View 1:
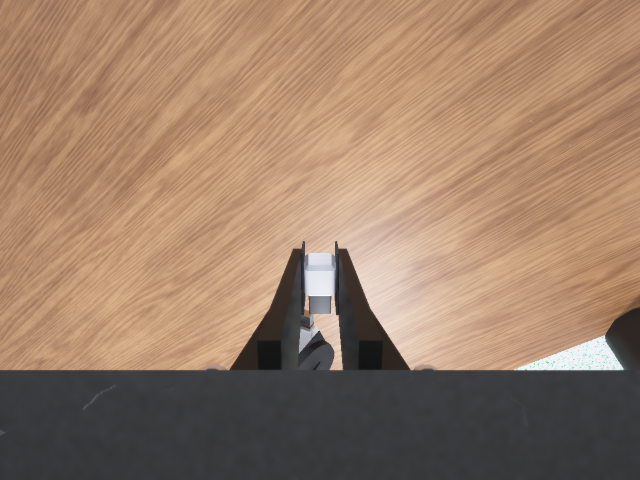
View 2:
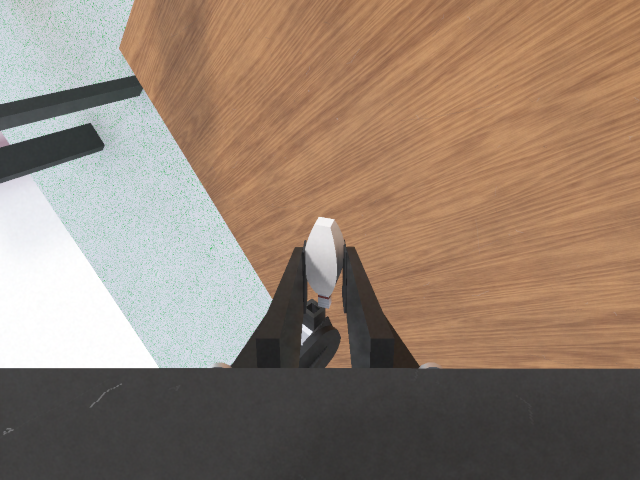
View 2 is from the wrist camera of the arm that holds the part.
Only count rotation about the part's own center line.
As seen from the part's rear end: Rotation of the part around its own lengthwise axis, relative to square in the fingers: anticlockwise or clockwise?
clockwise

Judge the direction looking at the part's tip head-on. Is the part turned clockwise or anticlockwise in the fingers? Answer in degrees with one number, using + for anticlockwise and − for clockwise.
18

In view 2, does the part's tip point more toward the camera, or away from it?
away

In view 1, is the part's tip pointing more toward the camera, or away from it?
toward
